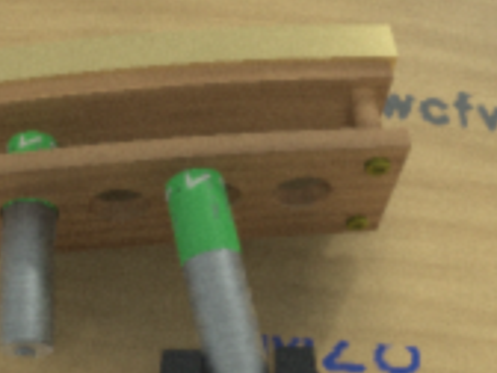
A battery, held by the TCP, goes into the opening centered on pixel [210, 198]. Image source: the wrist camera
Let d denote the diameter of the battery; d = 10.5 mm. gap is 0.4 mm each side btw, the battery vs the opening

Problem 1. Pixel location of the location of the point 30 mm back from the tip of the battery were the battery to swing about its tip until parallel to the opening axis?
(205, 338)

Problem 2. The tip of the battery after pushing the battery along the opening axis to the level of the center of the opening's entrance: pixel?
(193, 178)

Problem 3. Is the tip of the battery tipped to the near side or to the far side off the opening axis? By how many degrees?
near side, 2°

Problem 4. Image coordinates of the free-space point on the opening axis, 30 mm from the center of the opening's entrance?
(223, 347)

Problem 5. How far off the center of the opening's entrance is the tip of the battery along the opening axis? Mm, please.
0.8 mm

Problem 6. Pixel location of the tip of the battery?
(193, 182)

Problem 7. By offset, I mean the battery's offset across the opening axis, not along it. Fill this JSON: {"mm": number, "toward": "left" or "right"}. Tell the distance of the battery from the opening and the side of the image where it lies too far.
{"mm": 2.9, "toward": "left"}

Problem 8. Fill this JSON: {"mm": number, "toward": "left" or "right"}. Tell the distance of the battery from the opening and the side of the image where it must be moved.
{"mm": 2.9, "toward": "right"}

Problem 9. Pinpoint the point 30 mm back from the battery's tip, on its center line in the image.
(229, 337)

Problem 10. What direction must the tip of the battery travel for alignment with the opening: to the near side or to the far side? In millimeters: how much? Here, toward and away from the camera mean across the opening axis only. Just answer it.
far side, 7.7 mm

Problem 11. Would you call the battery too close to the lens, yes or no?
Yes

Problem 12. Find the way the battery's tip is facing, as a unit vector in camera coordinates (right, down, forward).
[-0.21, -0.93, 0.31]
